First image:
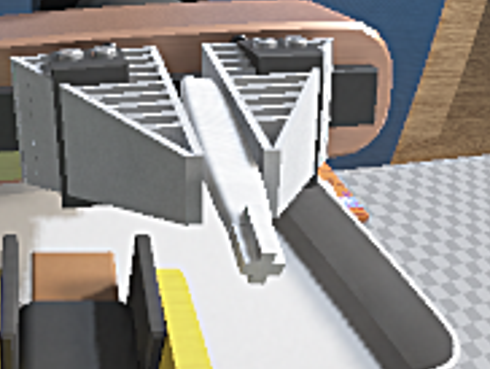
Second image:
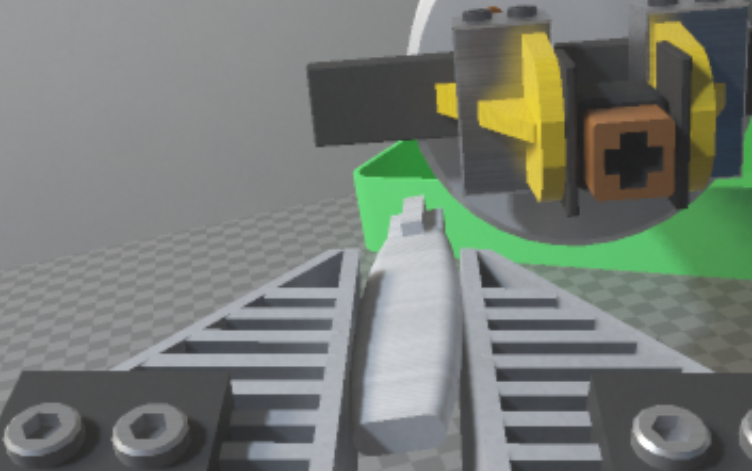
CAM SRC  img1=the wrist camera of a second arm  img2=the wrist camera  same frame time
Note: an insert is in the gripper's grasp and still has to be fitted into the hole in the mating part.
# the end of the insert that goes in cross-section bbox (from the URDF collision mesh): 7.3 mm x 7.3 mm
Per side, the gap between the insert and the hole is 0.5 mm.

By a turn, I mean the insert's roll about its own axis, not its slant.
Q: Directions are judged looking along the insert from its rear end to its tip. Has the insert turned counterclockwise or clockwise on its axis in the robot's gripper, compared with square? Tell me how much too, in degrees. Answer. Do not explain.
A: counterclockwise, 10°
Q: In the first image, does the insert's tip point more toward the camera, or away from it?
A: toward
